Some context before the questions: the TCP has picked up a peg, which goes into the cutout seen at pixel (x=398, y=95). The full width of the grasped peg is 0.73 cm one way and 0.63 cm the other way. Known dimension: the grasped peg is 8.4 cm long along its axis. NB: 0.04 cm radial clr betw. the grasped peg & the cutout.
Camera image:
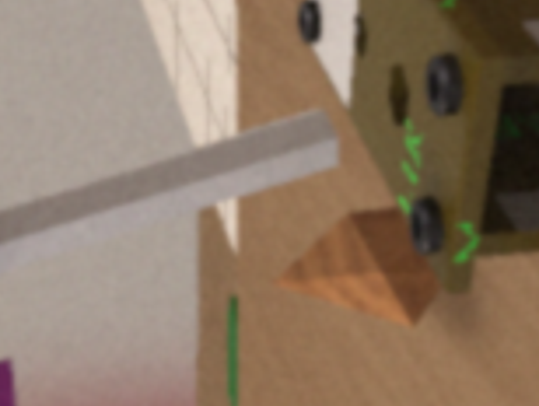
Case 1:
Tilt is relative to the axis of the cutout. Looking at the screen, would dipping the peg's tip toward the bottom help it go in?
Yes

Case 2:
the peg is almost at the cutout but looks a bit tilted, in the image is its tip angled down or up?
its tip is angled up.

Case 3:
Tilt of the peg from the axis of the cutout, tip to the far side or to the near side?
Far side

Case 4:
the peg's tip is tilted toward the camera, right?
no

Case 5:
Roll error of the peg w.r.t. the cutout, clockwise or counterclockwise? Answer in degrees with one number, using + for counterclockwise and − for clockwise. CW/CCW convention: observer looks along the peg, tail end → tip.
-3

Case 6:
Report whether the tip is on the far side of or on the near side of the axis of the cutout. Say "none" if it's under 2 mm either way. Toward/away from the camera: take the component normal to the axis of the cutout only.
Near side

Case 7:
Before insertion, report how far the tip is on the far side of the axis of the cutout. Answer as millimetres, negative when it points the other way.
-7.4

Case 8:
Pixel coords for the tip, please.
[325, 137]

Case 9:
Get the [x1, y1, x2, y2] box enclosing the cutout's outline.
[388, 63, 409, 126]

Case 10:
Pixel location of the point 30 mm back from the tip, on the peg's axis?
[71, 217]

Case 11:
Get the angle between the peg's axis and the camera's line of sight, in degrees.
69 degrees

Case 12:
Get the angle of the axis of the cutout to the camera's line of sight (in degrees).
73 degrees

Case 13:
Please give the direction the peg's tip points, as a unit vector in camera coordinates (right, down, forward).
[0.95, -0.30, 0.07]

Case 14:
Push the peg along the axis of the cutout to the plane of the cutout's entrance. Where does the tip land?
[420, 128]

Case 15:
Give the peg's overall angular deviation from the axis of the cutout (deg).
14 degrees
